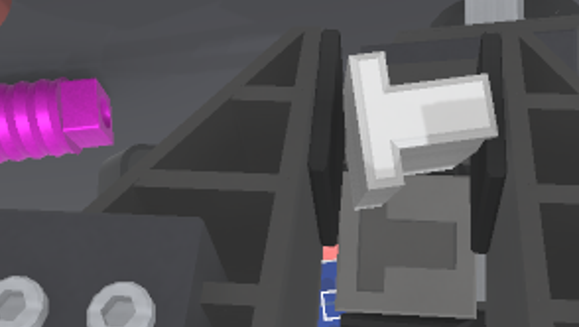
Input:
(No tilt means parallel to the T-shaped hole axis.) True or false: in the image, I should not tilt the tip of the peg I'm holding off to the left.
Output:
True
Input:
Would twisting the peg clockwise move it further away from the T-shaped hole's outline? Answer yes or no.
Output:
No
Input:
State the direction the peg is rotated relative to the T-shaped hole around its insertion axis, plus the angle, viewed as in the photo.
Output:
counterclockwise, 10°
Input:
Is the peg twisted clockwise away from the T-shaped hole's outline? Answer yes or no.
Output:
No
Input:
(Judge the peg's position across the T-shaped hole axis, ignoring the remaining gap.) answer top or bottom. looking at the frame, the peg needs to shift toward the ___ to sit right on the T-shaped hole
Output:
bottom
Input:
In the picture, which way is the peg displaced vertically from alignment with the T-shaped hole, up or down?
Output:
Up
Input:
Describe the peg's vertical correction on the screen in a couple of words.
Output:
Move it down
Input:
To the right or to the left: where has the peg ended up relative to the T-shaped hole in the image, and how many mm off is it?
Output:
To the left, 1.1 mm
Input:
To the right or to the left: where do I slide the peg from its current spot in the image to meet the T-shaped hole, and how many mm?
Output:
To the right, 1.1 mm
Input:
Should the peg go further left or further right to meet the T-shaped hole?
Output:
right
